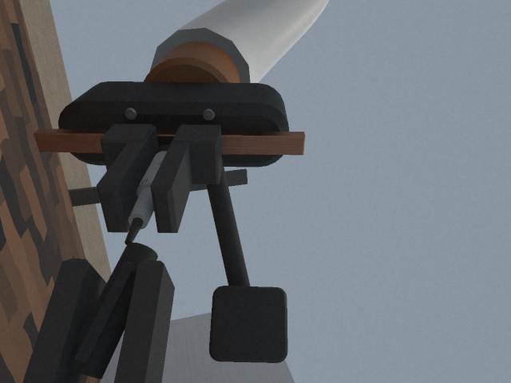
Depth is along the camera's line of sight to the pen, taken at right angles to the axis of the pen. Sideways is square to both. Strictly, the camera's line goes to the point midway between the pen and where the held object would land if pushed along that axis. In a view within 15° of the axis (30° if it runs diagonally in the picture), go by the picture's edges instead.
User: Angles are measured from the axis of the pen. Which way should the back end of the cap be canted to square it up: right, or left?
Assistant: It should be canted right.
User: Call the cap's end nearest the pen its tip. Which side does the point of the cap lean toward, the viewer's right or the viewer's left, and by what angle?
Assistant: The viewer's right, 3°
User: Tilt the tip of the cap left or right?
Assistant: Left
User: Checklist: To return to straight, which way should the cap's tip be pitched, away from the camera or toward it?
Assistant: The tip should be pitched 26° away from the camera.
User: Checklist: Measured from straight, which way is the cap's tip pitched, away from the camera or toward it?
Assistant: The tip is pitched 26° toward the camera.
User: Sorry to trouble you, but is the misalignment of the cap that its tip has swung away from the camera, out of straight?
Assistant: No
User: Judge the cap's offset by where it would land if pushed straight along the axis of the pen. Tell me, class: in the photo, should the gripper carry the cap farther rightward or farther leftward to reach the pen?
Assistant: It should carry it farther leftward.
